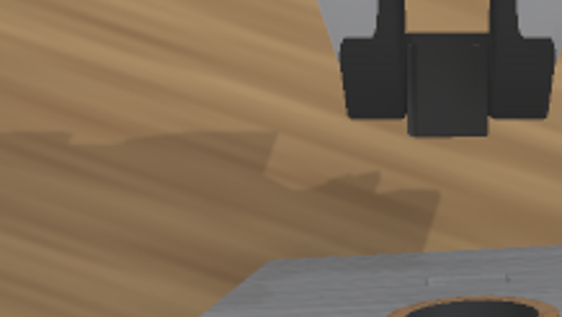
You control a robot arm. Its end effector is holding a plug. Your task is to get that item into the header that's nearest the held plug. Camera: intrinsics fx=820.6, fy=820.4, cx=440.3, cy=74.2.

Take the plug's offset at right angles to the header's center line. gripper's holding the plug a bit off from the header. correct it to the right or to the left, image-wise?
to the right

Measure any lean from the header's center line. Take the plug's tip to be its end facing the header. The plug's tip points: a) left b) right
a

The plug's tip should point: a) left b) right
b

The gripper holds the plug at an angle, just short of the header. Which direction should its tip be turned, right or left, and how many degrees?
Right, 3 degrees

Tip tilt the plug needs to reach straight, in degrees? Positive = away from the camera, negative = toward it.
-3°

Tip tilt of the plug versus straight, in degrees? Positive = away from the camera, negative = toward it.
+3°

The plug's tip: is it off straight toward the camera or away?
Away, by 3°.
